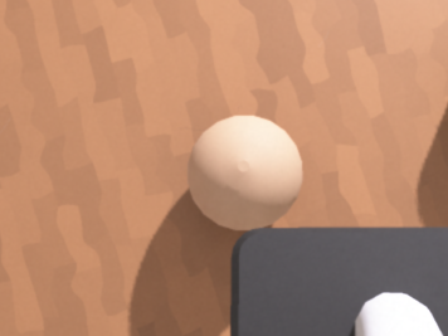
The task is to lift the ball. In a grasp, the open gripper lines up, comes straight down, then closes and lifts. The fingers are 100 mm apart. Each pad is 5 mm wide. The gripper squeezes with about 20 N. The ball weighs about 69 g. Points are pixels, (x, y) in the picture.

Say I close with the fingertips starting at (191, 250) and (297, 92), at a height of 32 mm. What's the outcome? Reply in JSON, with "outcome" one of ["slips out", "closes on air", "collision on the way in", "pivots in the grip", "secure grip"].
{"outcome": "secure grip"}
